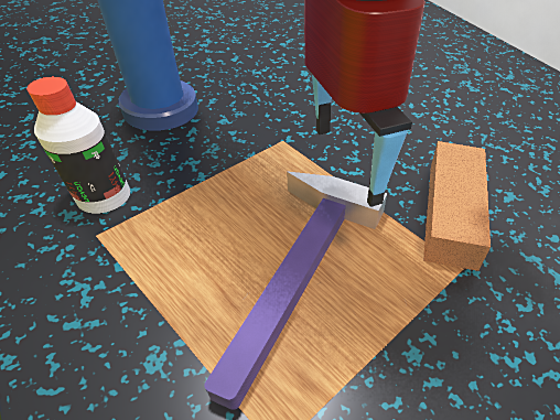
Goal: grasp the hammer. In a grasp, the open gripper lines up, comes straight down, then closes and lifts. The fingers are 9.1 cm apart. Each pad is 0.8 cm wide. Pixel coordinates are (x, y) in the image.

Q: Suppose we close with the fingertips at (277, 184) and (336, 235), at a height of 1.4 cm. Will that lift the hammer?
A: Yes.
